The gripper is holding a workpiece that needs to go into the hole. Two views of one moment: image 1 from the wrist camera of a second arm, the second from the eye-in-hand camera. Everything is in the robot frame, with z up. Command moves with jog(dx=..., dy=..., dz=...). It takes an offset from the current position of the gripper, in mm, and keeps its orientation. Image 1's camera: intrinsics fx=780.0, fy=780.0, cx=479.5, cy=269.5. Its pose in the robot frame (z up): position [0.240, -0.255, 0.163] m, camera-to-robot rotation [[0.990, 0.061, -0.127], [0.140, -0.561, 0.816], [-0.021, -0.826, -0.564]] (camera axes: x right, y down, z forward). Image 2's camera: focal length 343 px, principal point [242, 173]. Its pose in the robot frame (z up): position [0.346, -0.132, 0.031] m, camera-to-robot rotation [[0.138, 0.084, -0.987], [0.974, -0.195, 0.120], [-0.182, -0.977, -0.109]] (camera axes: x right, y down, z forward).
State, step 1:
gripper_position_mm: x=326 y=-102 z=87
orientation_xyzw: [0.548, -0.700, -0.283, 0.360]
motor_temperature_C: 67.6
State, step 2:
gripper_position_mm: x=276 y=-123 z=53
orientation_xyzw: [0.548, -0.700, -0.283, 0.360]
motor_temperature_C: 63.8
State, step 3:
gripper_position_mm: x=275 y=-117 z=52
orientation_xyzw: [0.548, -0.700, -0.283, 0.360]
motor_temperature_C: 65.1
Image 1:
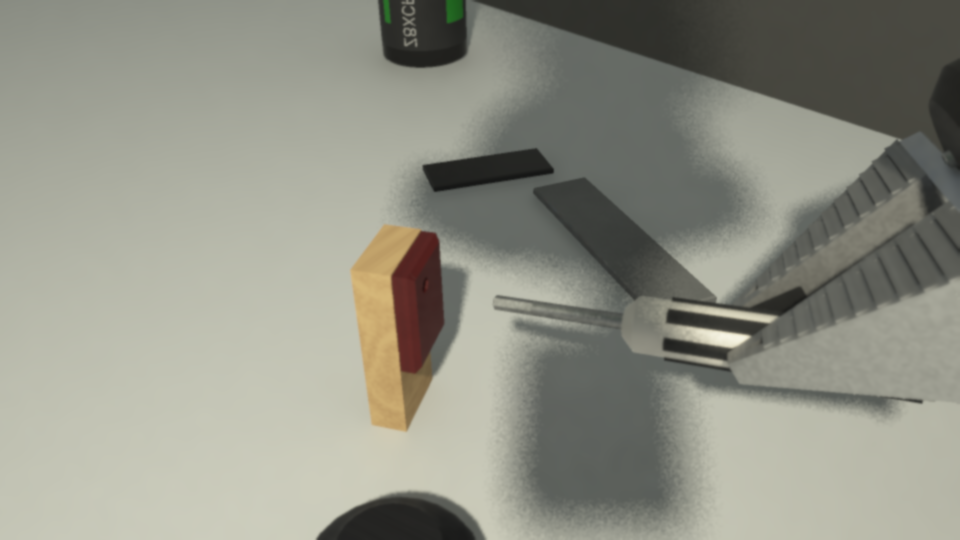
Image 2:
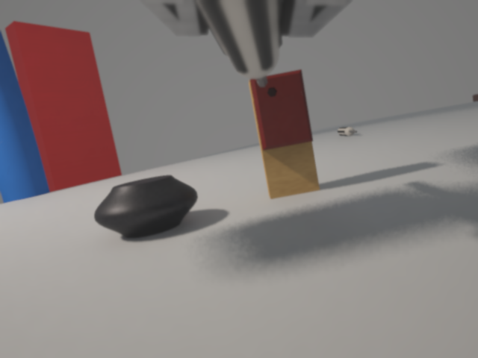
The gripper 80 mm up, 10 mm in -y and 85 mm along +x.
jog(dx=85, dy=-10, dz=80)
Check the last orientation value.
[0.548, -0.700, -0.283, 0.360]
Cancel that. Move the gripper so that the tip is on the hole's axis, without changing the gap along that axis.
jog(dx=1, dy=5, dz=-2)
